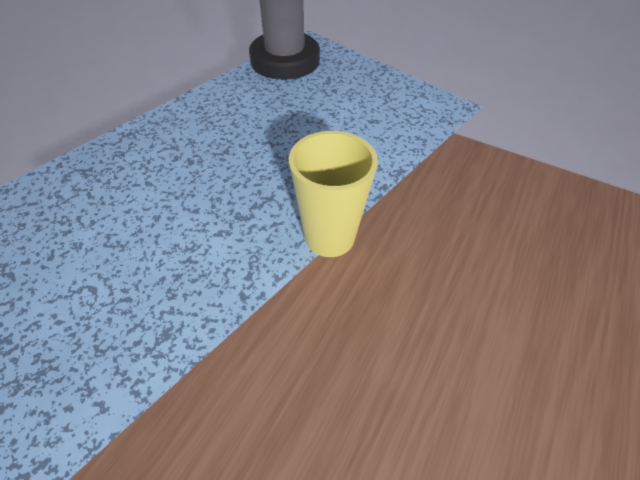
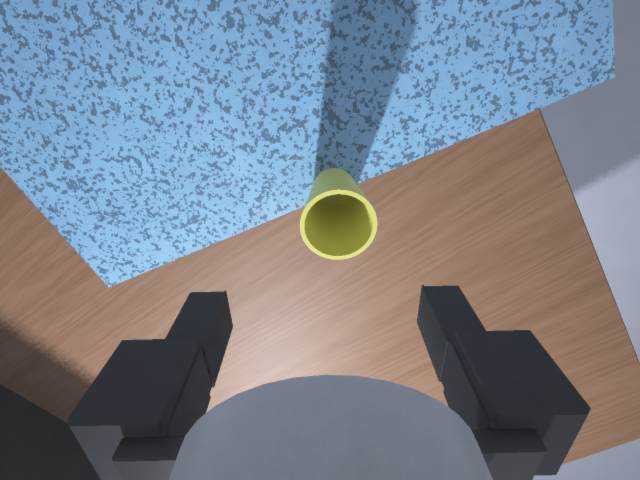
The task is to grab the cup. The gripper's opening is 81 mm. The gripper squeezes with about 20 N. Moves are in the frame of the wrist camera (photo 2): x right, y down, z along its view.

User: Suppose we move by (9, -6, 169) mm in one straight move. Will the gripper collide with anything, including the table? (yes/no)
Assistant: no
